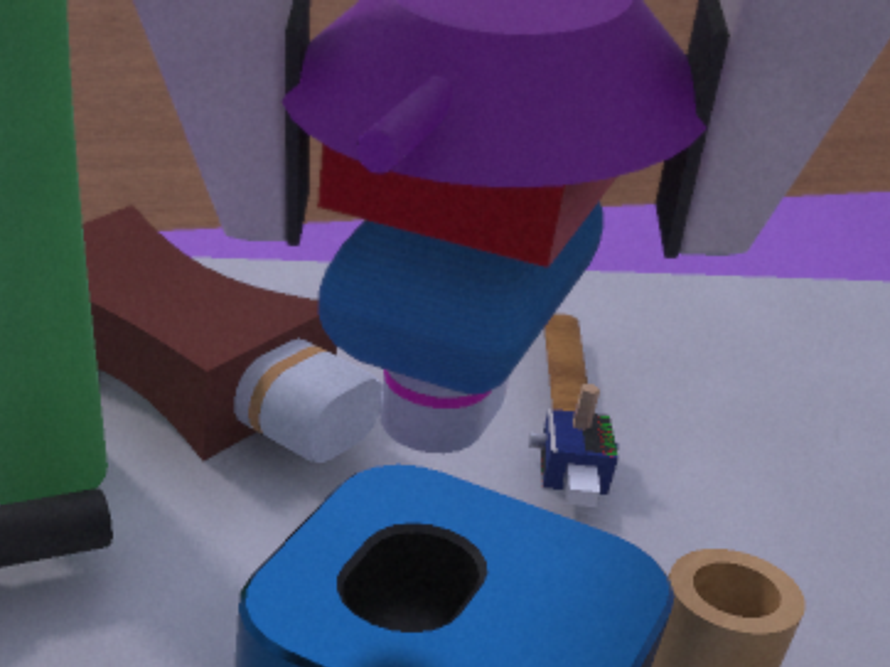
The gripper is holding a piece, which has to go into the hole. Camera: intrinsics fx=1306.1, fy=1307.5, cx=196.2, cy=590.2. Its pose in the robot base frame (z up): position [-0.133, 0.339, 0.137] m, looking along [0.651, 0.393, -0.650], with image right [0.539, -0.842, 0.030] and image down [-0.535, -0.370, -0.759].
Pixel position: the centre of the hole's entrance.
[412, 575]
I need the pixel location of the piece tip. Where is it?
[441, 410]
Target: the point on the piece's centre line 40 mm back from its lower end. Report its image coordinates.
[495, 79]
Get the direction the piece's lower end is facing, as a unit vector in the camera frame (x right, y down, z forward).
[-0.01, 0.74, 0.68]
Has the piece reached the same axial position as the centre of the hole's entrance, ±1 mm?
No
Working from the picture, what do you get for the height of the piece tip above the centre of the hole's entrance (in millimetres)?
24.5 mm
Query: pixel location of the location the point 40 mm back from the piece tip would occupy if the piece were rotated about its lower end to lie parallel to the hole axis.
[502, 74]
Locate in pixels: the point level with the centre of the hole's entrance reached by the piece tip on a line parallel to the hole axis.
[413, 566]
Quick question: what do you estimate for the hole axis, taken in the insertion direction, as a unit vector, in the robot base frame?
[0.00, 0.00, -1.00]
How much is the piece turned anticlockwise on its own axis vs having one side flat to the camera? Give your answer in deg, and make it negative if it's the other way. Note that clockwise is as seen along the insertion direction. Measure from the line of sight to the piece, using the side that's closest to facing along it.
-17
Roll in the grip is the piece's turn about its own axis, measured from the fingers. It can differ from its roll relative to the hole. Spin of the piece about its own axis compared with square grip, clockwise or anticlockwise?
Clockwise
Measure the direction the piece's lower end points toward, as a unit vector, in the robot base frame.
[0.04, 0.00, -1.00]
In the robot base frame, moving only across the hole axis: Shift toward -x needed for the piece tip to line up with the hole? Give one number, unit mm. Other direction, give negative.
1.7
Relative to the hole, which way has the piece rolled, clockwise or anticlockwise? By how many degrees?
Anticlockwise, 3°
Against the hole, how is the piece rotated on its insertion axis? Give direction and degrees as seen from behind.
Anticlockwise 3°
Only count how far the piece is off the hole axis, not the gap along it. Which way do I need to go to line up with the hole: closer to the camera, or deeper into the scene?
Closer to the camera.
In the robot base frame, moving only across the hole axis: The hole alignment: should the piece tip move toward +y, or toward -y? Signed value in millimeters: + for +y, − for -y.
-0.6
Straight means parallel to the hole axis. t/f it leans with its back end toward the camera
true
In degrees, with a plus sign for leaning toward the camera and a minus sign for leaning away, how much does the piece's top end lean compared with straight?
+2°
